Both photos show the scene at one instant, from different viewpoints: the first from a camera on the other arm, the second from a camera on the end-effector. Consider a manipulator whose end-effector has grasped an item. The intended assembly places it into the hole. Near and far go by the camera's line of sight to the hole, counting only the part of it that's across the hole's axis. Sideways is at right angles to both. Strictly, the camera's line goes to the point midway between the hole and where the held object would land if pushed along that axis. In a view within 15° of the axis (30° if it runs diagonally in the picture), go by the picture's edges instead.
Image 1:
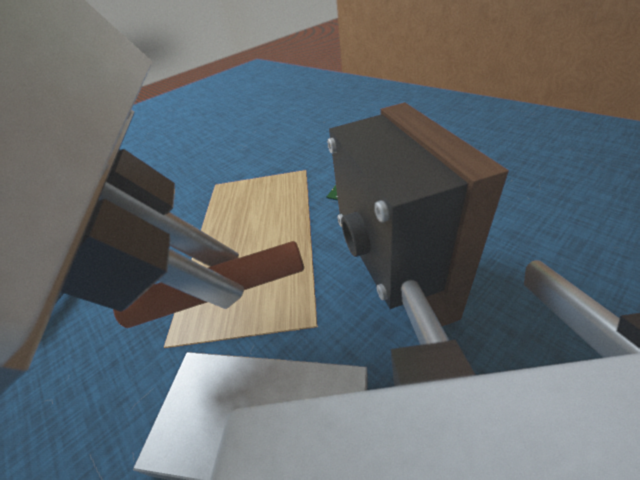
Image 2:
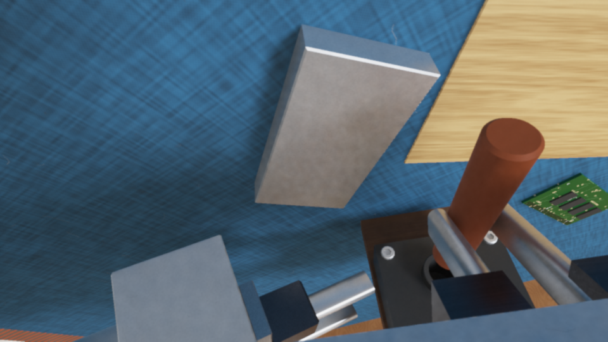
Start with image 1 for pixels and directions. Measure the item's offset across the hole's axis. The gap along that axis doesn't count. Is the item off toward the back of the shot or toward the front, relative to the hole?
Toward the front

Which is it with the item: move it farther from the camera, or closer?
Move it farther from the camera, 1.9 mm.

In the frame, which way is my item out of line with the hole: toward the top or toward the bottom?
bottom

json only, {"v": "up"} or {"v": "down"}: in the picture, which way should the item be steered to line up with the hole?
{"v": "up"}
